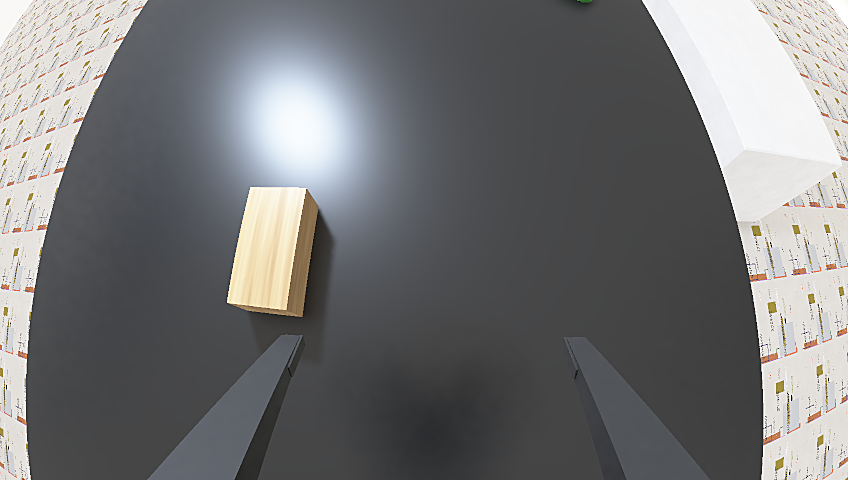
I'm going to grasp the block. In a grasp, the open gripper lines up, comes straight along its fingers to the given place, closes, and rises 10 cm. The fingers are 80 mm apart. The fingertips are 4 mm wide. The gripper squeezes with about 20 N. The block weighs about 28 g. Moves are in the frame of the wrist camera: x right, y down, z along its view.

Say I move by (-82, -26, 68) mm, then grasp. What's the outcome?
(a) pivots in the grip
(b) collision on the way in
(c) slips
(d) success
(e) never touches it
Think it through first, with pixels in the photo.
Open fingertips: (199, 249) and (340, 251)
Their height above the table: 20 mm
Way in: clear.
The fingers overlap it by 7 mm from their tips.
Width at the pads: 32 mm
Once gripped, the pads press on it head-on.
Weight: about 28 g
Center of mass: (274, 251)
The pads can hold that.
Answer: d

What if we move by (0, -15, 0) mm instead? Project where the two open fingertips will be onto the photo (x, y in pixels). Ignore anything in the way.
(302, 292) and (564, 294)

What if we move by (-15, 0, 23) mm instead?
(285, 321) and (501, 326)

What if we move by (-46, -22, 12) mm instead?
(198, 265) and (413, 270)

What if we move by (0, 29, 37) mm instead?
(335, 384) and (526, 385)

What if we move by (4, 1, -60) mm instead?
(227, 433) and (689, 426)

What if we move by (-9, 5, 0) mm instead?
(280, 353) and (535, 358)
